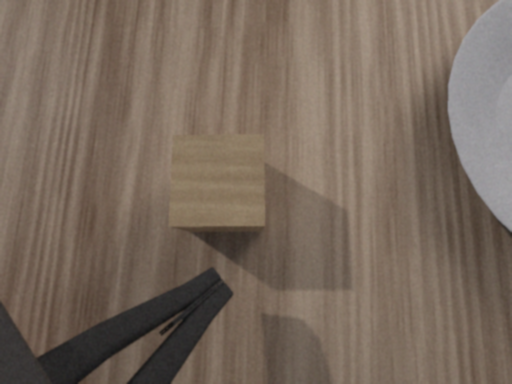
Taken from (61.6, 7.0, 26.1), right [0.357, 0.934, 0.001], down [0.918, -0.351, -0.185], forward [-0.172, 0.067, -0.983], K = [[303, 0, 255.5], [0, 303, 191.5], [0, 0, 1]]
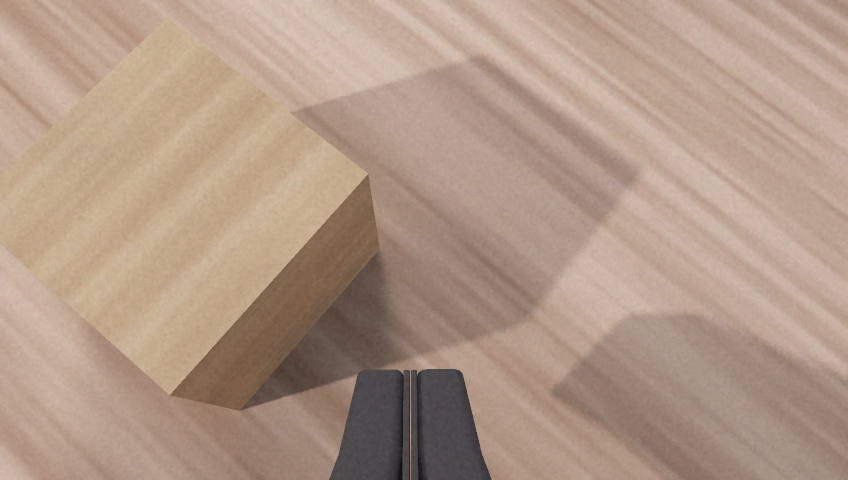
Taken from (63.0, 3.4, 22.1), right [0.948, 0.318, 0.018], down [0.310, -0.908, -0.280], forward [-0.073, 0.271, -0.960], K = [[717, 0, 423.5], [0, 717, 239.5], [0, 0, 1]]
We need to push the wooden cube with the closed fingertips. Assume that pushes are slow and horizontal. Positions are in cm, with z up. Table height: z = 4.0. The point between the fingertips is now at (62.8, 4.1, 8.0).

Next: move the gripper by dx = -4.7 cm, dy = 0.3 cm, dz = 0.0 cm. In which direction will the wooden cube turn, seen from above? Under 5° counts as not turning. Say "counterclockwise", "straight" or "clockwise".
clockwise

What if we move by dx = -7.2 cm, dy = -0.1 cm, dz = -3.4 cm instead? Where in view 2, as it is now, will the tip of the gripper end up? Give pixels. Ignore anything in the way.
(129, 323)

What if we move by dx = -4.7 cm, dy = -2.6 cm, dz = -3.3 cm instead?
(177, 462)

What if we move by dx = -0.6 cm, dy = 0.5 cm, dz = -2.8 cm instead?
(391, 386)
